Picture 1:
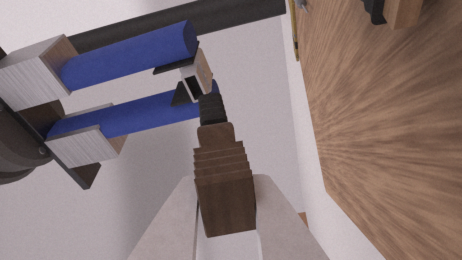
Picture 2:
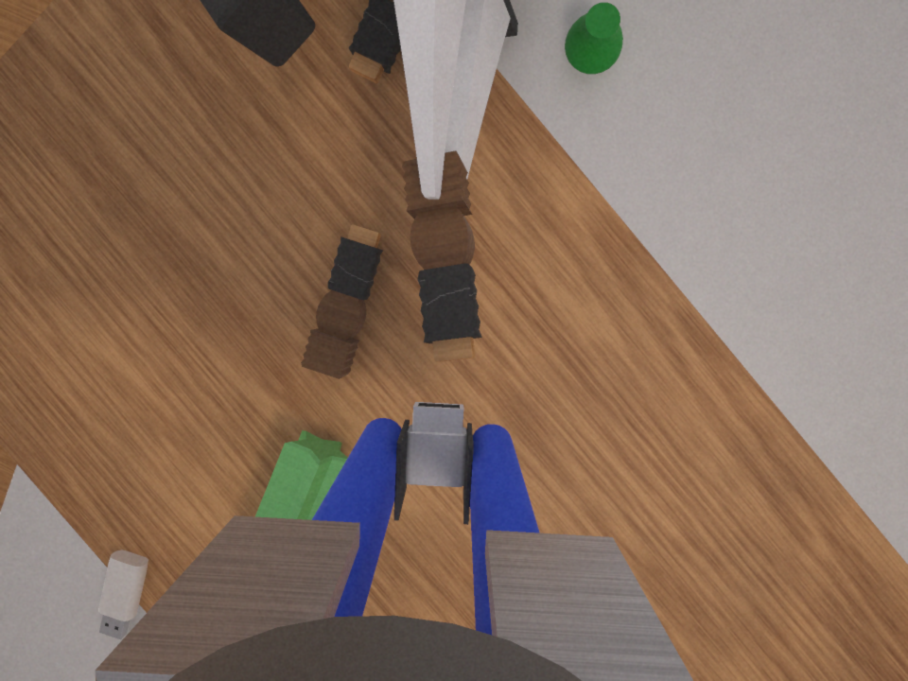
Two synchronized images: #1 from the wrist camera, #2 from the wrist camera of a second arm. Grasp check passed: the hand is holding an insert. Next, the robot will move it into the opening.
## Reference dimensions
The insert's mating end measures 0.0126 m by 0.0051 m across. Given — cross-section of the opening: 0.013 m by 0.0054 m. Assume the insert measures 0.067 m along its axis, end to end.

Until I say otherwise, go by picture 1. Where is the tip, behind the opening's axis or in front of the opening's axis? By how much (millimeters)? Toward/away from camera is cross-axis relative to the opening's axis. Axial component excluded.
0.7 mm behind
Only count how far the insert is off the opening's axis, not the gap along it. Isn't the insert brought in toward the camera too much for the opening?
No
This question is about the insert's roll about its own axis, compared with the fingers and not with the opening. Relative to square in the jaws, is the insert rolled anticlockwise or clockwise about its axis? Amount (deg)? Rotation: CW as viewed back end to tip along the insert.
6° anticlockwise
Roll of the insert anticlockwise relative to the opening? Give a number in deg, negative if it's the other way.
-13
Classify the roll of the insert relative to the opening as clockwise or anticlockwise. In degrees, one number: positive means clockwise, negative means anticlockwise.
13
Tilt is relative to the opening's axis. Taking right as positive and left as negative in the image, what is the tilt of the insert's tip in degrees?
-4°
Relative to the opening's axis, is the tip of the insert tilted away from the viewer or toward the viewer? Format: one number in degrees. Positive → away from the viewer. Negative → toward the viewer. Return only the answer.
12
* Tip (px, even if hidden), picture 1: x=211, y=107
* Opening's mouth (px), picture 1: x=194, y=88
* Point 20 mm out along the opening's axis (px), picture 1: x=191, y=112
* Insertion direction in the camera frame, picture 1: [-0.02, -0.63, 0.78]
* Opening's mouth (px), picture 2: x=439, y=405
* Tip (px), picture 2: x=455, y=359
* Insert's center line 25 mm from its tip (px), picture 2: x=447, y=284
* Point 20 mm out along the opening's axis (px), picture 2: x=442, y=342
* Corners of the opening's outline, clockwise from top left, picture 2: x=419, y=402, x=459, y=405, x=459, y=408, x=417, y=406
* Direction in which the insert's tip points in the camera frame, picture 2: [0.10, 0.99, -0.09]
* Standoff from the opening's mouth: 13.9 mm
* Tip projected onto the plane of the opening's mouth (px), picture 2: x=452, y=401
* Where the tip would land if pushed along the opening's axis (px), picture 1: x=212, y=90
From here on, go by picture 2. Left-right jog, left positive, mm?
4.3 mm
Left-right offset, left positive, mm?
-4.3 mm
